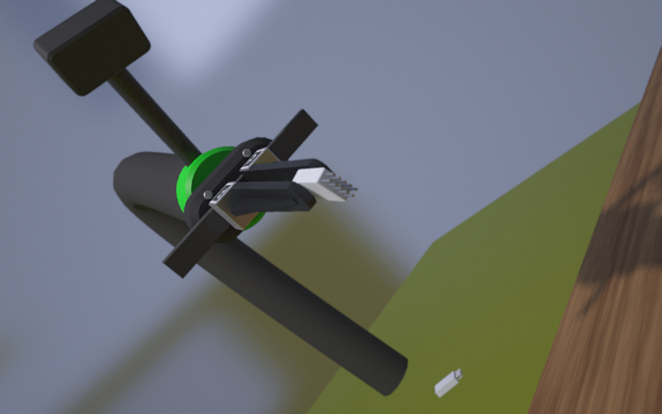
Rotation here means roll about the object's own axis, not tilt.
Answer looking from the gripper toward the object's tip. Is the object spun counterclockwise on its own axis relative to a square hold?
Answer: No

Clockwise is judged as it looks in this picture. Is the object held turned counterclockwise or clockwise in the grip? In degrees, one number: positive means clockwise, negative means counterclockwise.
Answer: -13

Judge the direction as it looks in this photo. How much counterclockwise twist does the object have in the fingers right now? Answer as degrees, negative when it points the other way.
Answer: 13

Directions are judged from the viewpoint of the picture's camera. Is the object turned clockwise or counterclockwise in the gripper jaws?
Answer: Counterclockwise
